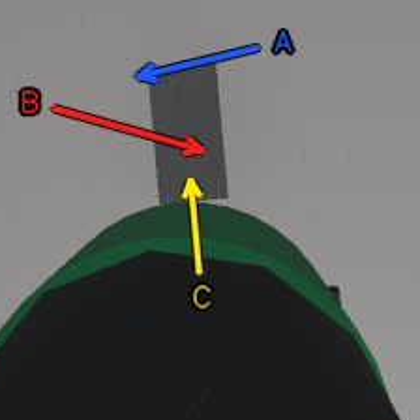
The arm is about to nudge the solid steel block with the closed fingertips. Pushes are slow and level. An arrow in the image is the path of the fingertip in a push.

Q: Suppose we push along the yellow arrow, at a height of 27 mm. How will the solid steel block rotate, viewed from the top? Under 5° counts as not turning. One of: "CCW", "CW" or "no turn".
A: no turn

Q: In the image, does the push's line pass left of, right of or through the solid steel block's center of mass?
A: Through it

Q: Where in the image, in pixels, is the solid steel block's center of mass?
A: (189, 133)

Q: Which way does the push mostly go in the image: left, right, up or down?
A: up

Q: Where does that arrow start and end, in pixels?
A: From (199, 271) to (190, 180)
